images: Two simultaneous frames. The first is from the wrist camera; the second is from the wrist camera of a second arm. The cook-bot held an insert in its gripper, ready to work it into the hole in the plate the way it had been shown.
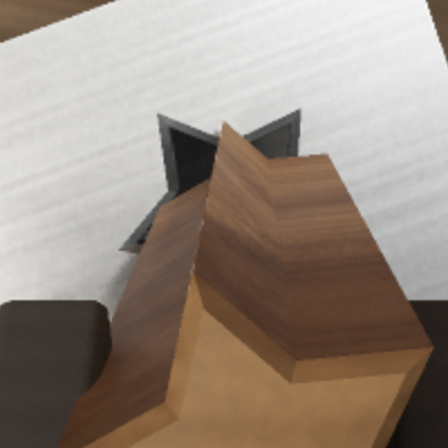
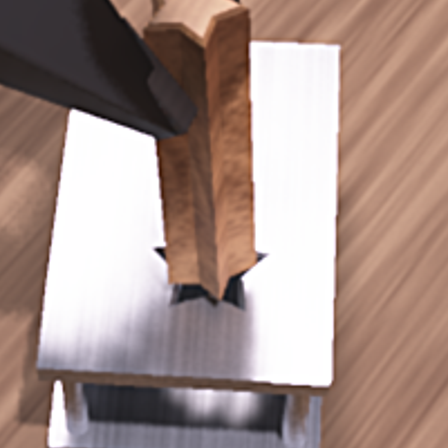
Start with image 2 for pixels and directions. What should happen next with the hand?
Swing the insert's back end 3° right, pivoting on its leading end. Roll it 20° counterclockwise, as seen from its back end. Move the insert 2 mm away from the camera. Then slide it straight in.
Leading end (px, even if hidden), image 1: [252, 205]
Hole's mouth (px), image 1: [232, 209]
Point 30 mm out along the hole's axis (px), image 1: [228, 251]
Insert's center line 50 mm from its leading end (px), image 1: [256, 340]
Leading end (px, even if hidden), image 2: [209, 265]
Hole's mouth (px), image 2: [210, 266]
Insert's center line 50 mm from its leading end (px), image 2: [198, 93]
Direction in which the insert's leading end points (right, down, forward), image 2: [0.08, 0.54, 0.84]
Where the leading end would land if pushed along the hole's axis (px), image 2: [209, 275]
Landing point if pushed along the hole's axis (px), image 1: [251, 202]
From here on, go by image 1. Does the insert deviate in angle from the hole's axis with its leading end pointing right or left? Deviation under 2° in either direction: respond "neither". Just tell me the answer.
neither
